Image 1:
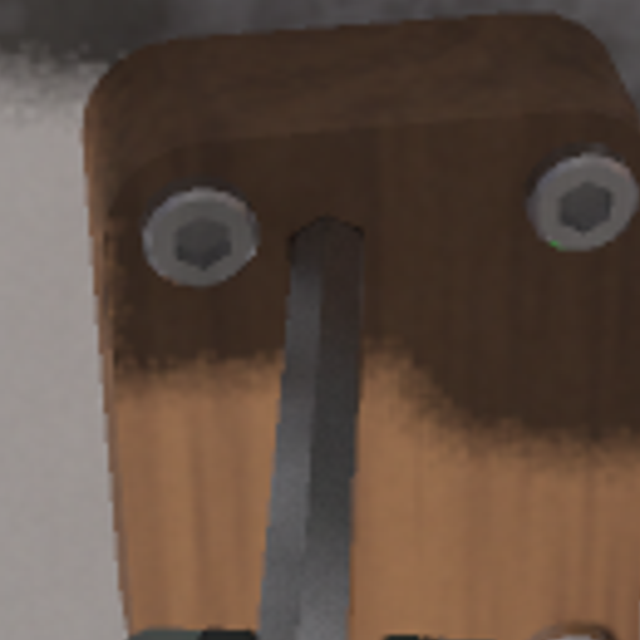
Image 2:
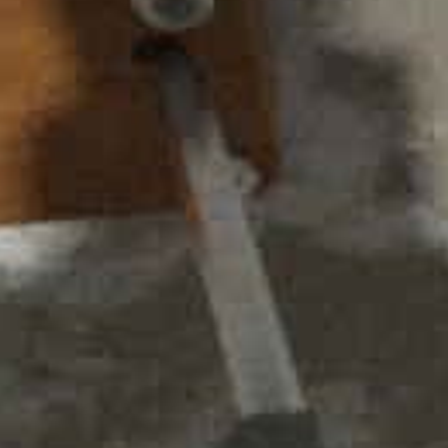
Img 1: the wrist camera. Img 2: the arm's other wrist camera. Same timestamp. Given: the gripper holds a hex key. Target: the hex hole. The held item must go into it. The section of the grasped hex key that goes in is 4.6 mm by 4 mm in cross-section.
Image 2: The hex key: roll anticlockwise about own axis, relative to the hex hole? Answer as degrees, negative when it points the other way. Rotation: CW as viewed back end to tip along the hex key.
+2
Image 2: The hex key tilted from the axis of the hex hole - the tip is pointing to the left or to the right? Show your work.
Tip at (172, 66)
30 mm back along its center line: (234, 278)
If it were straight, that would be at (165, 339)
The difference has a component of 66.2 px to the right
At about 12.94 px/mm, that's 66.2 / 12.94 = 5.1 mm
Its back end leans asin(5.1 / 30) = 10° that way, so its tip points to the left
=> Left
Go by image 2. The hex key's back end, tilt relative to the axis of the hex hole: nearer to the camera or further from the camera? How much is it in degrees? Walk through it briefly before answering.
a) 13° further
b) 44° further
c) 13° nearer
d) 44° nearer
Tip at (172, 66)
30 mm back along its center line: (234, 278)
If it were straight, that would be at (165, 339)
The difference has a component of 51.7 px nearer to the camera
At about 7.82 px/mm, that's 51.7 / 7.82 = 6.6 mm
Its back end leans asin(6.6 / 30) = 13° that way, so its tip points further from the camera
=> c
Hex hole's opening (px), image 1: (326, 252)
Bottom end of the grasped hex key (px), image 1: (330, 250)
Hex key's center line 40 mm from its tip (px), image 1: (311, 542)
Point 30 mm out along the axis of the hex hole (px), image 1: (420, 558)
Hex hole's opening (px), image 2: (159, 54)
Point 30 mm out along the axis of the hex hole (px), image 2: (151, 324)
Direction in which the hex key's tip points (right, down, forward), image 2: [-0.29, -0.68, 0.67]
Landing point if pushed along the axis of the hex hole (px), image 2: (172, 53)
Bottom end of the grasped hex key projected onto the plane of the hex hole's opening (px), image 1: (325, 236)
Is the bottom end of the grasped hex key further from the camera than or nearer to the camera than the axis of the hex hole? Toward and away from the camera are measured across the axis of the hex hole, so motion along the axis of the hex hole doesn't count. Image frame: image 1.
Nearer
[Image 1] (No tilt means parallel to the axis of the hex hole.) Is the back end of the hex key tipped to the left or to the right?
left
